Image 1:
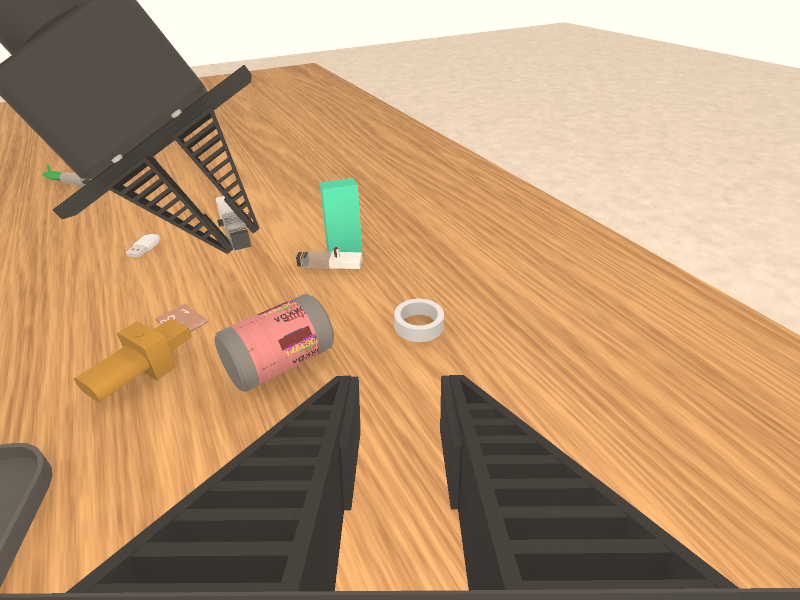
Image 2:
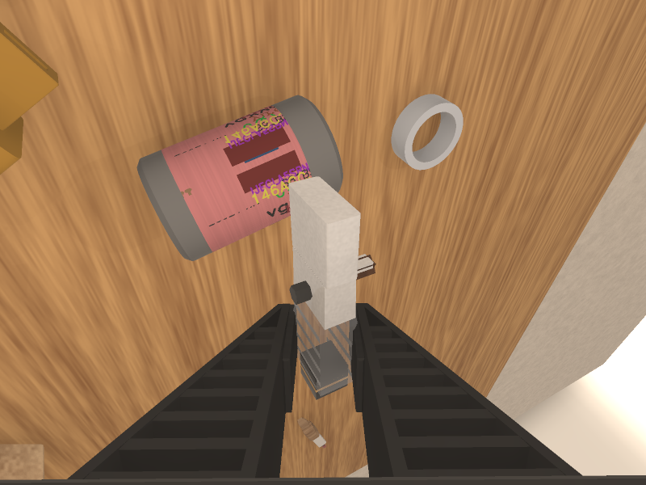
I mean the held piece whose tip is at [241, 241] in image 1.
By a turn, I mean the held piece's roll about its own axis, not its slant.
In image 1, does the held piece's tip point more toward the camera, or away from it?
Toward
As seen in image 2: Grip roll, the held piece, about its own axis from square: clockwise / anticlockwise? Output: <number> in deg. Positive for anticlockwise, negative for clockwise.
27.0
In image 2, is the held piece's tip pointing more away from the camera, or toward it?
Away
